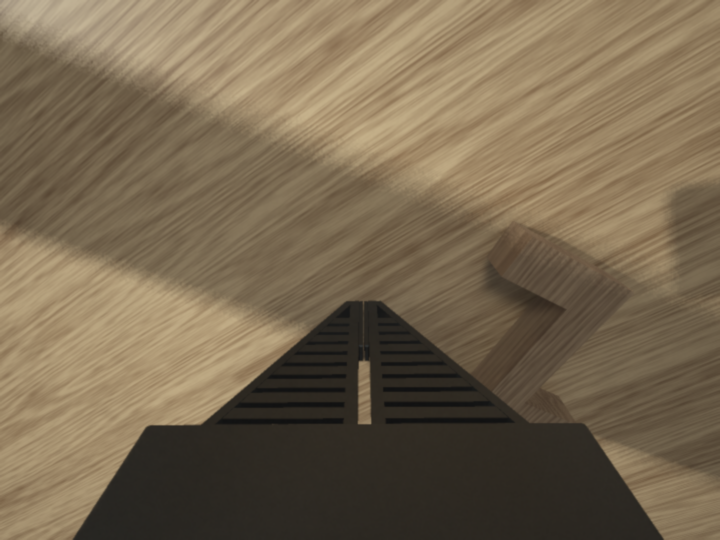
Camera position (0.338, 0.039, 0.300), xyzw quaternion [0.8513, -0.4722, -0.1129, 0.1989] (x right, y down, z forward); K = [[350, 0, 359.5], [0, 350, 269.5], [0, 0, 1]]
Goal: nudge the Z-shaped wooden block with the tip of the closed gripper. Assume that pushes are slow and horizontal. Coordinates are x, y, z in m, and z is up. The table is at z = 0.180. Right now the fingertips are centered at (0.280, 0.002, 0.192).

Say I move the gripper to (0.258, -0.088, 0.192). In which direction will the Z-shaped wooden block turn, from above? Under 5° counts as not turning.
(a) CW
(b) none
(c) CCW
c

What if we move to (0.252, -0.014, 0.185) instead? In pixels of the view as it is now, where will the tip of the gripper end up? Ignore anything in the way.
(359, 362)

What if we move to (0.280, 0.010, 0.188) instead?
(344, 292)
